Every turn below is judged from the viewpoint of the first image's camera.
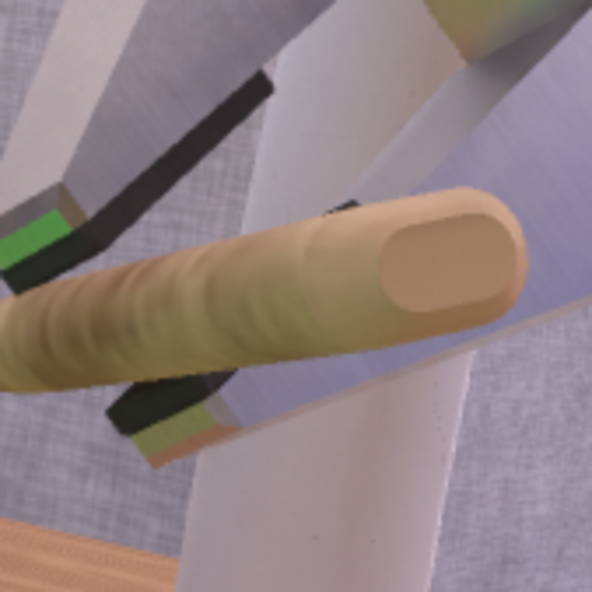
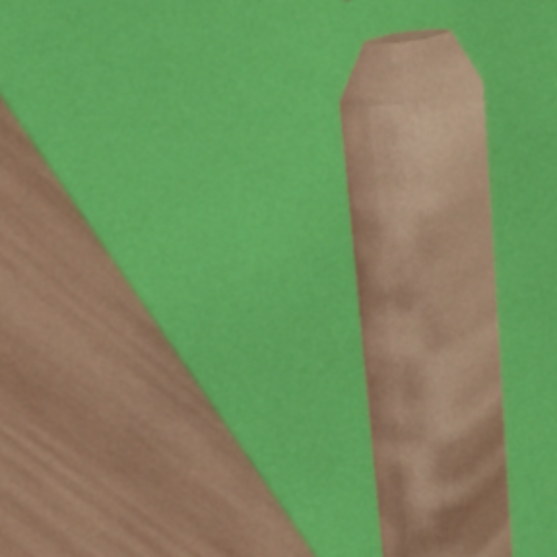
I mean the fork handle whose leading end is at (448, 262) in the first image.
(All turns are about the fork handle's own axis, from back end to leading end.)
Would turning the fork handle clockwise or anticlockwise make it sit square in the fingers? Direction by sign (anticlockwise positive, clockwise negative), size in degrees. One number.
26
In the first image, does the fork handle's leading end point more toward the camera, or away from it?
toward
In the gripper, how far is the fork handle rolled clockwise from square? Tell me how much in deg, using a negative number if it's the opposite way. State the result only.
26
